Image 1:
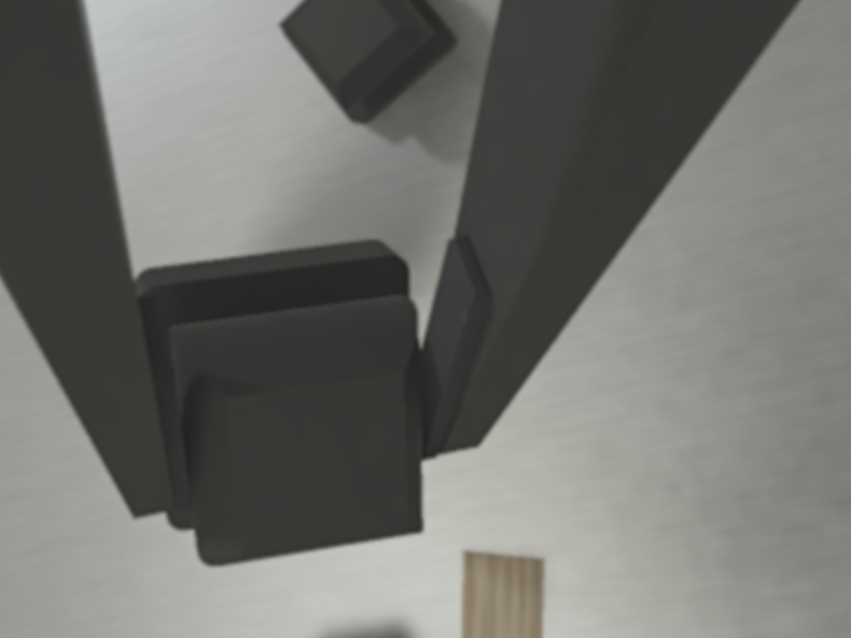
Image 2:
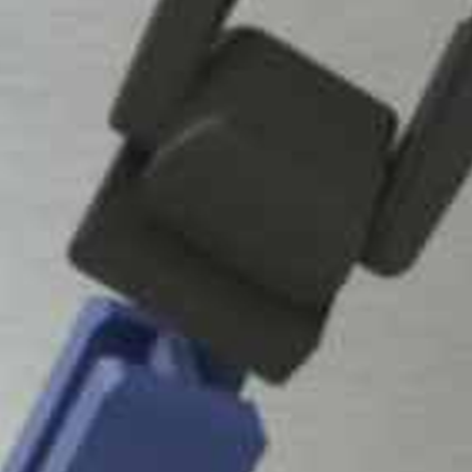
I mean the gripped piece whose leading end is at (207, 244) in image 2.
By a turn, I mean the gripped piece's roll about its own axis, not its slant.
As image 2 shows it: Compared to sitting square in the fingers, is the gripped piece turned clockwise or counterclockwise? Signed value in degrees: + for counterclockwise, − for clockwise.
-3.2

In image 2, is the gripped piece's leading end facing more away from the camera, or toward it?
away

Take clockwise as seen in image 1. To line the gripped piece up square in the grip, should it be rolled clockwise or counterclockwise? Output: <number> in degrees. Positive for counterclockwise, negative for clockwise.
3.2
